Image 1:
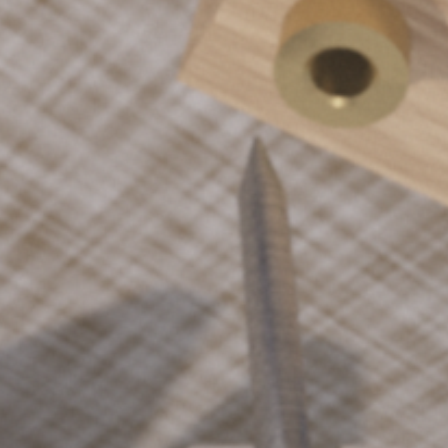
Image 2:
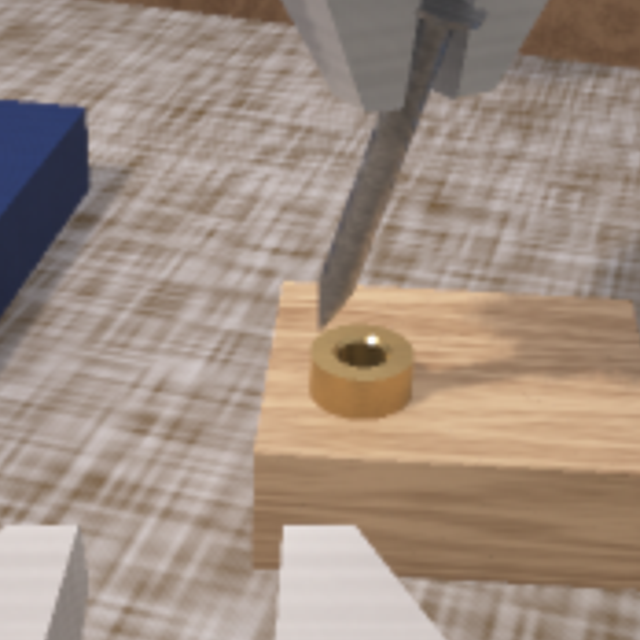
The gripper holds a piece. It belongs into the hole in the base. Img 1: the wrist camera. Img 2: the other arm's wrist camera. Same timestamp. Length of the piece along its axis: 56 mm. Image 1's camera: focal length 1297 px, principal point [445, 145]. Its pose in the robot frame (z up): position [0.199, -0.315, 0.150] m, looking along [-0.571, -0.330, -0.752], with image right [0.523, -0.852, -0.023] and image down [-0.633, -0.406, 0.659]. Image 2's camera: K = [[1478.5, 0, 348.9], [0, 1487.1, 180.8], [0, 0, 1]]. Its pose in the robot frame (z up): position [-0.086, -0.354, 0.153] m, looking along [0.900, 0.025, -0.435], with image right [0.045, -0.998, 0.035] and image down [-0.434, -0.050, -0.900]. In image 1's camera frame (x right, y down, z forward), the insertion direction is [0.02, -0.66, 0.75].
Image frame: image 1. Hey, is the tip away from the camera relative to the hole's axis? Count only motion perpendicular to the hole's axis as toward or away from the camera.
Yes
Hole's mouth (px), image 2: [362, 351]
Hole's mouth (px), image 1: [341, 76]
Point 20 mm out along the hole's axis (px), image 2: [367, 237]
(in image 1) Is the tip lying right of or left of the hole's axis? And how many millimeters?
Left, 8 mm
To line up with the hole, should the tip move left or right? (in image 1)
Right
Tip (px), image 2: [319, 329]
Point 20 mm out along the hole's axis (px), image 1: [325, 192]
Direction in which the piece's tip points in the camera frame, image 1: [-0.15, -0.80, 0.58]
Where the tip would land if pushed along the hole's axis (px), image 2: [318, 375]
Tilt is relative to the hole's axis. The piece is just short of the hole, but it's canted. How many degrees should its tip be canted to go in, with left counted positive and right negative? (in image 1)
-12°
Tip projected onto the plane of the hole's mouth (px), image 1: [265, 94]
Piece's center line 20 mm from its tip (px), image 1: [269, 287]
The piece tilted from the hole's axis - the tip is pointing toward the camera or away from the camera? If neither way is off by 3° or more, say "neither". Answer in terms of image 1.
Toward
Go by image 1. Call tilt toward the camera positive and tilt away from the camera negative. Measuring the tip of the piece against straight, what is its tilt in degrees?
+11°
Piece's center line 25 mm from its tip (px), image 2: [370, 194]
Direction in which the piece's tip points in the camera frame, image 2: [-0.29, 0.81, 0.51]
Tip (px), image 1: [256, 138]
